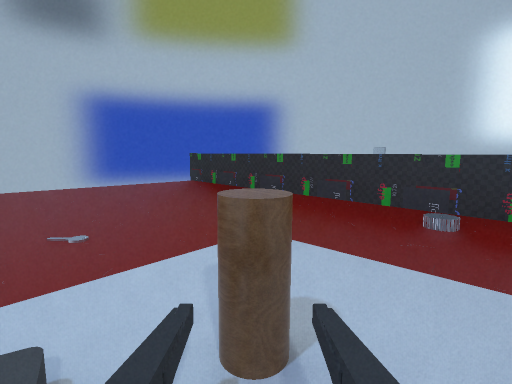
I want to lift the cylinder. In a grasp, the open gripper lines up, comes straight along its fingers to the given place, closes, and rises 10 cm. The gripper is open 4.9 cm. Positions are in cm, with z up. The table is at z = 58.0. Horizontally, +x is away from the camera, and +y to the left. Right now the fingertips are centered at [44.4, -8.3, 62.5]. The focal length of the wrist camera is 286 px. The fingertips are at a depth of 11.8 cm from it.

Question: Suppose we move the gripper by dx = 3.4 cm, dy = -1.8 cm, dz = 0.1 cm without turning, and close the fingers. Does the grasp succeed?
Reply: No

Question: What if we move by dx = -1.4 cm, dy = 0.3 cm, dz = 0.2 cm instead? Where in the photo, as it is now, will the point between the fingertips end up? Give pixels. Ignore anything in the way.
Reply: [243, 329]

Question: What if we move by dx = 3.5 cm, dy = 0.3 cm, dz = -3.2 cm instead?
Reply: [247, 332]

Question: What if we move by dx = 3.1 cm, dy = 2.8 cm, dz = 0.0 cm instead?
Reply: [198, 280]
